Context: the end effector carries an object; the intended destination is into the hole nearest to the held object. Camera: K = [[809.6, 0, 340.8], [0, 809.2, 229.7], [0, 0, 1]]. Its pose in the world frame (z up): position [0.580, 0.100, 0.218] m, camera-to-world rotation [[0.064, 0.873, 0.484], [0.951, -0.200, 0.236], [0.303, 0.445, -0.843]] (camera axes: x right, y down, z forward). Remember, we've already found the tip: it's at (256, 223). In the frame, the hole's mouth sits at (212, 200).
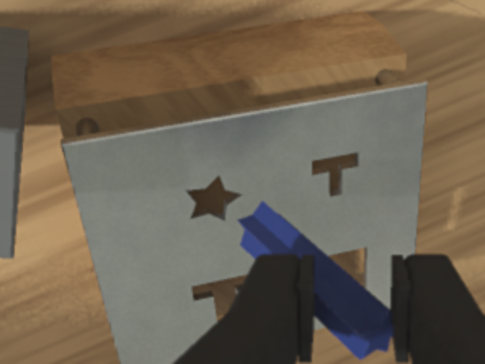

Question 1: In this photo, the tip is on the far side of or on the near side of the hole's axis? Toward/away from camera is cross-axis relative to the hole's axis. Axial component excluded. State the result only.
near side
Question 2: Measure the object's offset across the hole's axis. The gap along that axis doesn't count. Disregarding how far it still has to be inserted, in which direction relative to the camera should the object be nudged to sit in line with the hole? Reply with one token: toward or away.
away
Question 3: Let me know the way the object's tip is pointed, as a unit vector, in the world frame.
[-0.16, -0.32, -0.93]
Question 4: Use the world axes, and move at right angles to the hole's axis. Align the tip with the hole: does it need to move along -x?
no
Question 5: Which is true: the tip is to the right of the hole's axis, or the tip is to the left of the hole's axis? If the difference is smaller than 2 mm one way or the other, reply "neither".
right
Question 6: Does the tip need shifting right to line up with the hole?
no
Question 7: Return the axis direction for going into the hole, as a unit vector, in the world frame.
[-0.19, 0.00, -0.98]
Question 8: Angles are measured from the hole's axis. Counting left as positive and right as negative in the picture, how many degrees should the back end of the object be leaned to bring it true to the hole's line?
19°
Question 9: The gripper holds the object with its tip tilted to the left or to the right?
The tip is tilted to the left.
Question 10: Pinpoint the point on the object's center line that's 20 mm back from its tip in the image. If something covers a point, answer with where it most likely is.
(309, 271)
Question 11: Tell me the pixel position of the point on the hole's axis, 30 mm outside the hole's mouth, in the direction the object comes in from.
(240, 282)
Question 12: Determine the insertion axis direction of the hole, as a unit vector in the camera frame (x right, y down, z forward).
[-0.31, -0.61, 0.73]
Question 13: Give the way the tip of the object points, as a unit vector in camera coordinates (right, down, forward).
[-0.60, -0.49, 0.63]
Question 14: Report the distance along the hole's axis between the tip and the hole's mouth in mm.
19.9 mm
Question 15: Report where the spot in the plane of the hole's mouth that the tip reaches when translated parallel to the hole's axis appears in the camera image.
(236, 172)
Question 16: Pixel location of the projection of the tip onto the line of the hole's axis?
(230, 252)
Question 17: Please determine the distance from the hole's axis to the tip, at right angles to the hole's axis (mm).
9.2 mm
